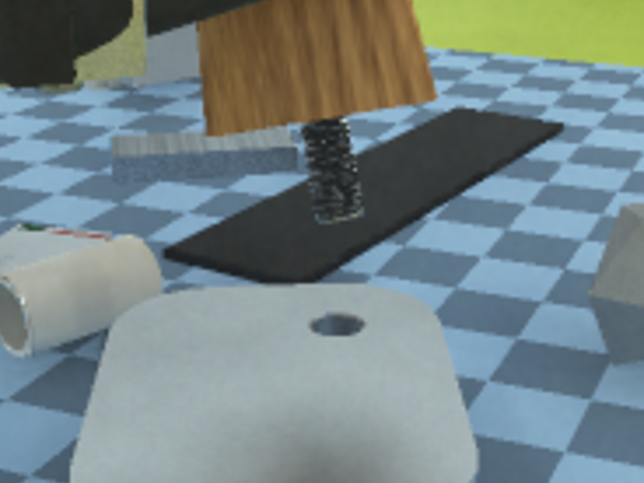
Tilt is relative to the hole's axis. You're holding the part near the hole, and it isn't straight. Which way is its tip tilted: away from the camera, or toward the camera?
toward
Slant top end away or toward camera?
toward
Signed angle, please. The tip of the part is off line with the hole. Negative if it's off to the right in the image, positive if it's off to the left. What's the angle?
-8.8°
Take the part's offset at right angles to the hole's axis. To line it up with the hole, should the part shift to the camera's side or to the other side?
the other side
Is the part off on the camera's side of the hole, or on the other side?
the camera's side
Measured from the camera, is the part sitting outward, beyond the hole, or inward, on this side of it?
Inward
